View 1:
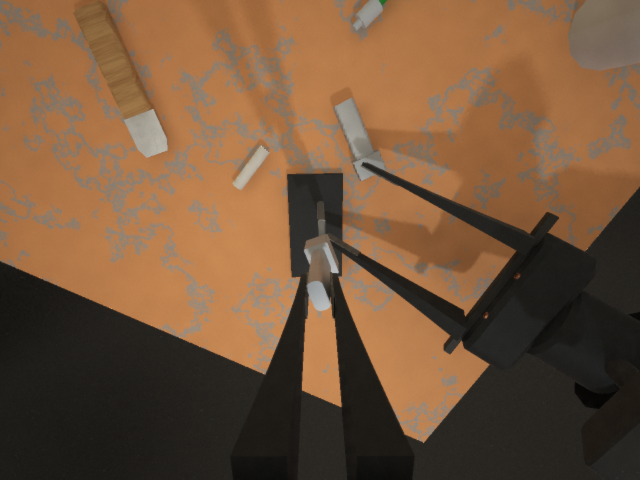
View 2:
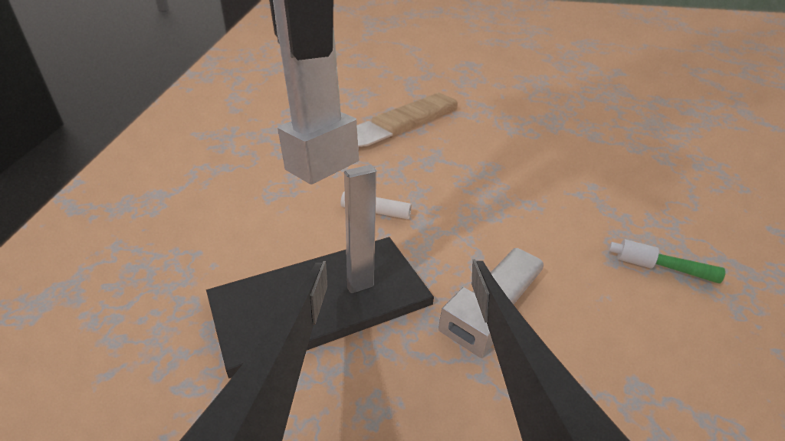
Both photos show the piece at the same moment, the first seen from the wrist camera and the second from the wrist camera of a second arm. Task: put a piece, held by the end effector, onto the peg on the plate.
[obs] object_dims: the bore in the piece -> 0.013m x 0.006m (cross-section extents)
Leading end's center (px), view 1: [322, 251]
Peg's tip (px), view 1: [321, 228]
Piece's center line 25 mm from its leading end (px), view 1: [320, 267]
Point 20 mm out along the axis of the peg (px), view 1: [322, 237]
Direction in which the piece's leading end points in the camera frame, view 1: [0.06, -0.36, 0.93]
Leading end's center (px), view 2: [322, 165]
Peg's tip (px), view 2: [360, 169]
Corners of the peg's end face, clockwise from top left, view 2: [345, 170], [371, 164], [375, 169], [349, 175]
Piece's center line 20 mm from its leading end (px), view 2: [316, 112]
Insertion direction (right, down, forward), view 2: [-0.04, 0.78, 0.63]
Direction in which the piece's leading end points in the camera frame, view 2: [0.01, 0.79, 0.61]
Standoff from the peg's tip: 5.6 mm
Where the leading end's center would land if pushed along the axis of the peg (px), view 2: [323, 178]
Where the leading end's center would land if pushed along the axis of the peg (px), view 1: [322, 249]
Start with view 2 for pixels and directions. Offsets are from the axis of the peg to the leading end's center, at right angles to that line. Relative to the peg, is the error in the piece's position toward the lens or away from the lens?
Toward the lens
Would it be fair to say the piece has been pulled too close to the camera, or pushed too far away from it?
pulled
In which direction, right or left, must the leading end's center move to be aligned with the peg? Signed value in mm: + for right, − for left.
13.8
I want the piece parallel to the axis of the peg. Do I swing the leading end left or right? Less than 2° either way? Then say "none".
Left
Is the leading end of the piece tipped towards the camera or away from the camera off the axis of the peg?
Towards
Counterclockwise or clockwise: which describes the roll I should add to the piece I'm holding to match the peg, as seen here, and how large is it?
Clockwise, 19.9°.
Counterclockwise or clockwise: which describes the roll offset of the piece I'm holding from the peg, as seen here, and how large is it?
Counterclockwise, 19.9°.
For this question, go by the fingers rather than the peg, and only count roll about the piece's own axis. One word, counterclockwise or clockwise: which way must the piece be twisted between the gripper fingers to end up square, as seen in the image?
clockwise
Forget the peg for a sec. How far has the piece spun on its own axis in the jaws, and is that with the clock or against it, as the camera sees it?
19.9 degrees against the clock
